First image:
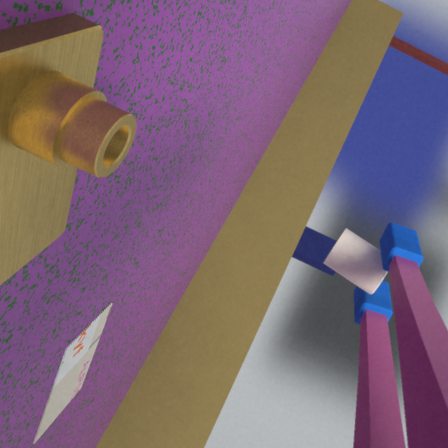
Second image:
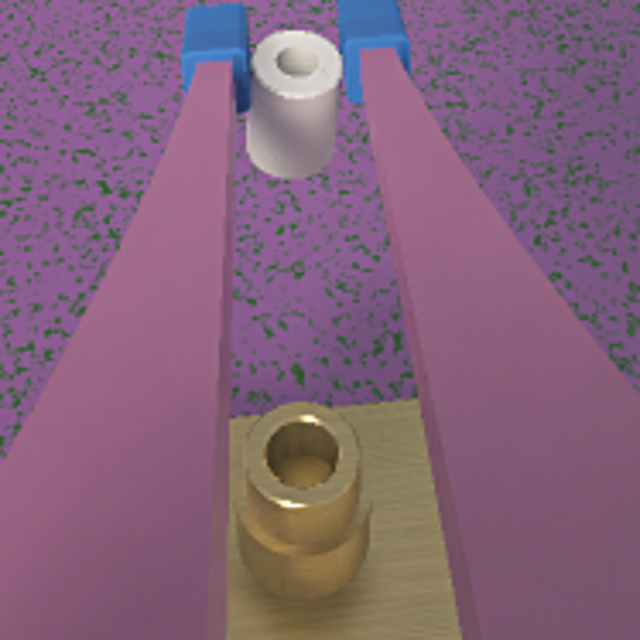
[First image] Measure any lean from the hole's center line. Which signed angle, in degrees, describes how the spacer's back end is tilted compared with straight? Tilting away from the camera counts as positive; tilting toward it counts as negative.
-6°

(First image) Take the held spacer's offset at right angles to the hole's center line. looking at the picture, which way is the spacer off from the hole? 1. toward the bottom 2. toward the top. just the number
2

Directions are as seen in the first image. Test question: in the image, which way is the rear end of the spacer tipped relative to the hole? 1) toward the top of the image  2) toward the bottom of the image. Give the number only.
2
